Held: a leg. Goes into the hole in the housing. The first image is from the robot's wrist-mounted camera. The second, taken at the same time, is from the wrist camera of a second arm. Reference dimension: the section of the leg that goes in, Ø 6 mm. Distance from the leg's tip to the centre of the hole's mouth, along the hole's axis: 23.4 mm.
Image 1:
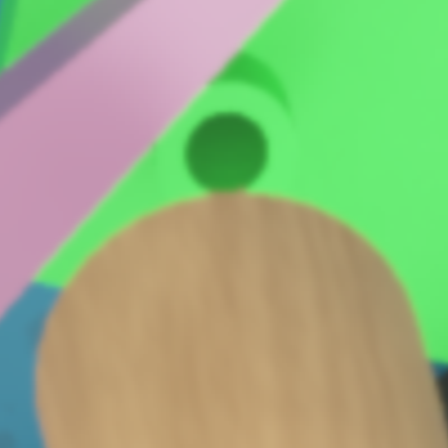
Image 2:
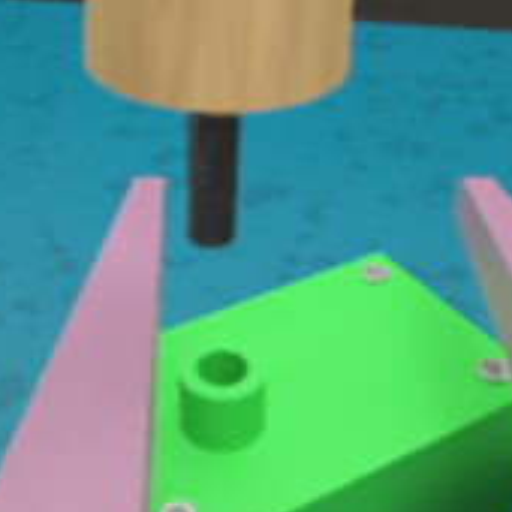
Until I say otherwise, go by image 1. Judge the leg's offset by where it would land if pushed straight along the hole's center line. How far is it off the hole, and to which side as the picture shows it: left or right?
3.5 mm to the left
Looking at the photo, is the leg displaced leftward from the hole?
Yes
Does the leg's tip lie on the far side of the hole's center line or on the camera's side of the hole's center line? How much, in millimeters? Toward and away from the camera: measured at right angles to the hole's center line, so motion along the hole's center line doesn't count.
0.8 mm to the far side
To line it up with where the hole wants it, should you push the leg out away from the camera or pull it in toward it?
Pull in
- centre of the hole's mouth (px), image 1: (226, 153)
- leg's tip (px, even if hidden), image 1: (201, 268)
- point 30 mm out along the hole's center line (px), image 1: (250, 280)
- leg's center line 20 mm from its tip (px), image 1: (226, 367)
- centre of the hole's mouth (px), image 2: (222, 367)
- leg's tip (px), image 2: (210, 236)
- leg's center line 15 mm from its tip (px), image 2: (214, 121)
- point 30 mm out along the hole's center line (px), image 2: (223, 173)
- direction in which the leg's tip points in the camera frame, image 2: [-0.02, 0.87, 0.50]
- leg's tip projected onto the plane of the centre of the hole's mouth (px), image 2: (211, 384)
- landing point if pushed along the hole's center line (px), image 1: (186, 170)
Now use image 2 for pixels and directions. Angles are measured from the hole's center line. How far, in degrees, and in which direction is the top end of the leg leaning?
2° to the right
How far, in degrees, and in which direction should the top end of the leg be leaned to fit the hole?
2° to the left
